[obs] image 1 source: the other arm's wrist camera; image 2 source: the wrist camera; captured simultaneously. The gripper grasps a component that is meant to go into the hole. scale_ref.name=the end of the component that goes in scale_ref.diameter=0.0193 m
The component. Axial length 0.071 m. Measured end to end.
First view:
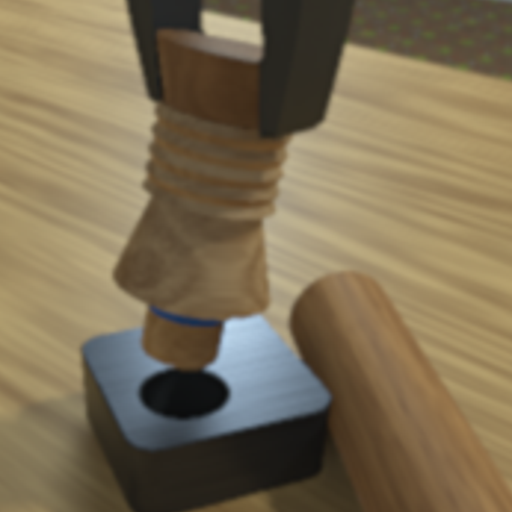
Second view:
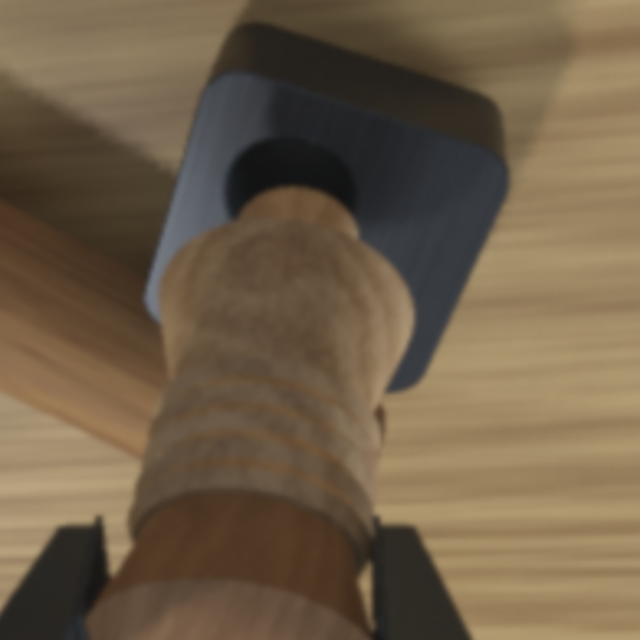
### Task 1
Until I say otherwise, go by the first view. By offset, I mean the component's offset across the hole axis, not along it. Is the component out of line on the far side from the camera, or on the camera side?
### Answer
On the far side from the camera, 2.0 mm.

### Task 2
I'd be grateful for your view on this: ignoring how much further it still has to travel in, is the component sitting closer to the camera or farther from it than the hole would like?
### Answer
farther

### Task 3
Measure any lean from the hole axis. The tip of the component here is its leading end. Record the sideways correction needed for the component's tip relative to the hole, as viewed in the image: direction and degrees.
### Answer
Right, 10°

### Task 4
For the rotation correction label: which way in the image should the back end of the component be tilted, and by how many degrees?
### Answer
Left, 10°

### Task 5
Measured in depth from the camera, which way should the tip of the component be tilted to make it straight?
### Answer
Away from the camera

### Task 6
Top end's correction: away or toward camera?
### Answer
toward

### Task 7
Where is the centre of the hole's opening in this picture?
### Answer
(184, 392)

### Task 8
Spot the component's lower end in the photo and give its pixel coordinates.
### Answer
(179, 351)

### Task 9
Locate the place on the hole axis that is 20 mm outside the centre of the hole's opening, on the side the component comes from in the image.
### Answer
(184, 323)

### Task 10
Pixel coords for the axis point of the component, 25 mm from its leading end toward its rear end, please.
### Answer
(197, 256)

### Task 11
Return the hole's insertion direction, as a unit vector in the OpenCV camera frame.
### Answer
[-0.02, 0.83, 0.56]

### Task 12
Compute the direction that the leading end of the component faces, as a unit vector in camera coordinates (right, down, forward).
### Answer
[-0.19, 0.88, 0.44]

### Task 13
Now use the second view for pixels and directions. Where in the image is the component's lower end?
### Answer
(297, 231)

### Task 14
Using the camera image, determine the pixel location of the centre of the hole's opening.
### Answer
(290, 196)

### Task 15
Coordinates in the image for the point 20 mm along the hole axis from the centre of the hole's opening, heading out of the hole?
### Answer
(276, 260)

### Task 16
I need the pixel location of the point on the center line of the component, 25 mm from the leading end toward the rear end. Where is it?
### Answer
(279, 350)

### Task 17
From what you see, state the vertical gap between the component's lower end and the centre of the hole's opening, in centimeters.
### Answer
1.09 cm

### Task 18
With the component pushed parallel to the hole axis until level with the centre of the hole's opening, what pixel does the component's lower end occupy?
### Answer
(304, 198)

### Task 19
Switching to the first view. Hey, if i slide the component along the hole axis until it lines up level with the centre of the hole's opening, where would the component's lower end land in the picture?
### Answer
(179, 387)

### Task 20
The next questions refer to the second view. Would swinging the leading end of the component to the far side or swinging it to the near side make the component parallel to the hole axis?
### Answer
far side
